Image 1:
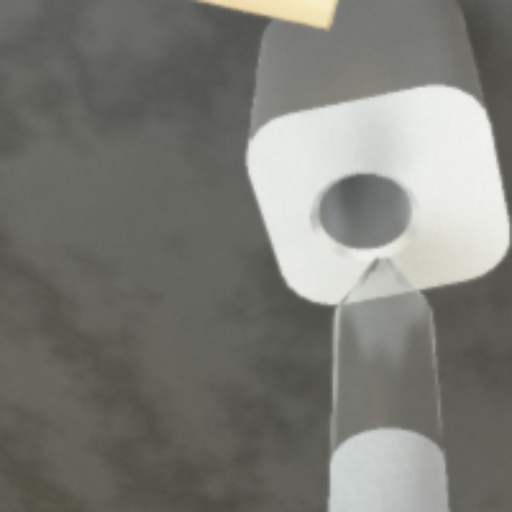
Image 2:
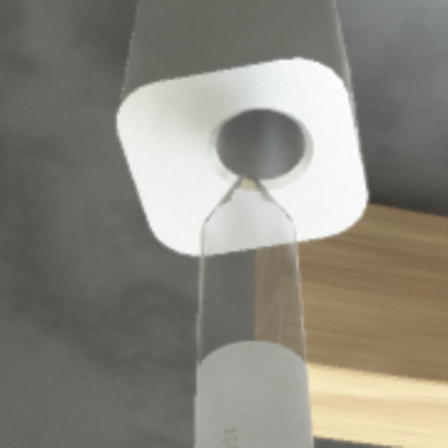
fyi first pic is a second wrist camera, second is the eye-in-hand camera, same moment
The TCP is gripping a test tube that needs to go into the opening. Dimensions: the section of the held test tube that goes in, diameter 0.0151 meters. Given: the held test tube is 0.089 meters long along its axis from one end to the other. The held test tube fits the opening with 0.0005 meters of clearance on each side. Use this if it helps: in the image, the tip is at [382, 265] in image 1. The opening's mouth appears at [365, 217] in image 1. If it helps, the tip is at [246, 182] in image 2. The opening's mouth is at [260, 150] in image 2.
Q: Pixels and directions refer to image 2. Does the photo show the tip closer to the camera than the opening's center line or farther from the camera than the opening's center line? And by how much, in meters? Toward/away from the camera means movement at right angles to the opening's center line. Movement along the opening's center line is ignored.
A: Closer, 0.0018 m

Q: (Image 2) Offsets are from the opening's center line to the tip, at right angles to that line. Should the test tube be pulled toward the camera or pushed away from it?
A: pushed

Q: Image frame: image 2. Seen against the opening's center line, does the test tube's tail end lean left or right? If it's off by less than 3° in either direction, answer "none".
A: none
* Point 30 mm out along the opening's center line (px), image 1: [370, 332]
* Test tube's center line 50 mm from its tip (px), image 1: [388, 501]
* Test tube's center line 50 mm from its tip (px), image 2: [253, 411]
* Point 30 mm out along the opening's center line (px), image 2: [262, 265]
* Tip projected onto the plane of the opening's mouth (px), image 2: [247, 142]
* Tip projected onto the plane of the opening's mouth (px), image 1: [379, 225]

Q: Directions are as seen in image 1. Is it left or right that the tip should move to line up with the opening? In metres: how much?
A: Left, 0.0023 m

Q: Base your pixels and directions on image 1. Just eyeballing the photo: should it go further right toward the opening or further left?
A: It should go further left.
